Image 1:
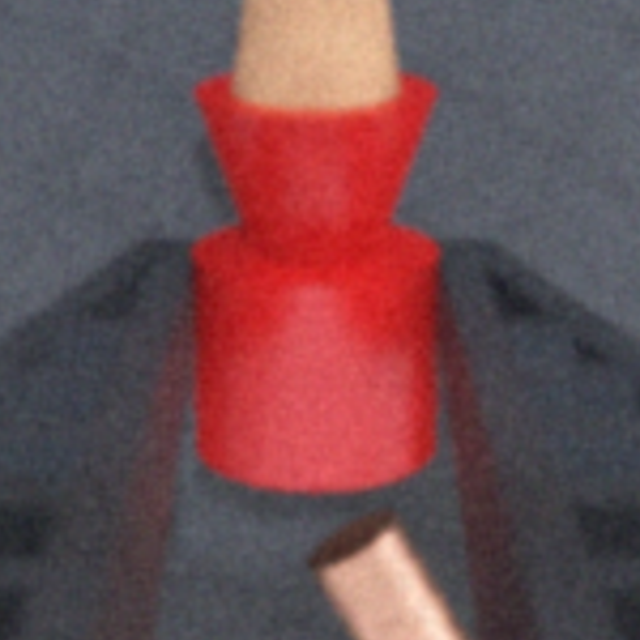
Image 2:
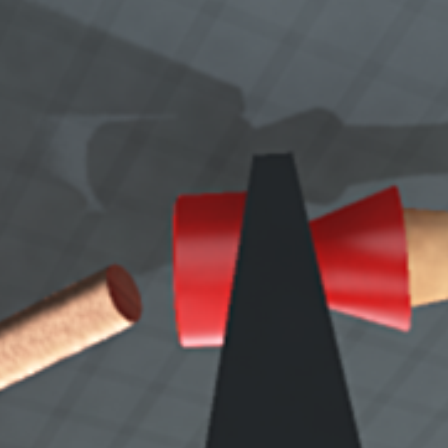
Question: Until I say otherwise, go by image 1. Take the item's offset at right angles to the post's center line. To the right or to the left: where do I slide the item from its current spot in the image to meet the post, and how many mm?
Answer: To the left, 1.2 mm
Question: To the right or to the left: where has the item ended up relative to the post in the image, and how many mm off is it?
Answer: To the right, 1.2 mm
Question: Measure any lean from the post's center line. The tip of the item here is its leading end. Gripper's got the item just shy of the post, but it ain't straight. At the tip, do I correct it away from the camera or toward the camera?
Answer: Toward
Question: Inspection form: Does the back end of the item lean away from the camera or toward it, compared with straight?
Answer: The back end leans 7° toward the camera.
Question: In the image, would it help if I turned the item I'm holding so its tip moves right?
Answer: Yes
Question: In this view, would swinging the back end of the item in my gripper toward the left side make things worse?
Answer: No
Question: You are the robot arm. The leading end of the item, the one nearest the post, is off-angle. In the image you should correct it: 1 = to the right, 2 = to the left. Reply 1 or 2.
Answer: 1
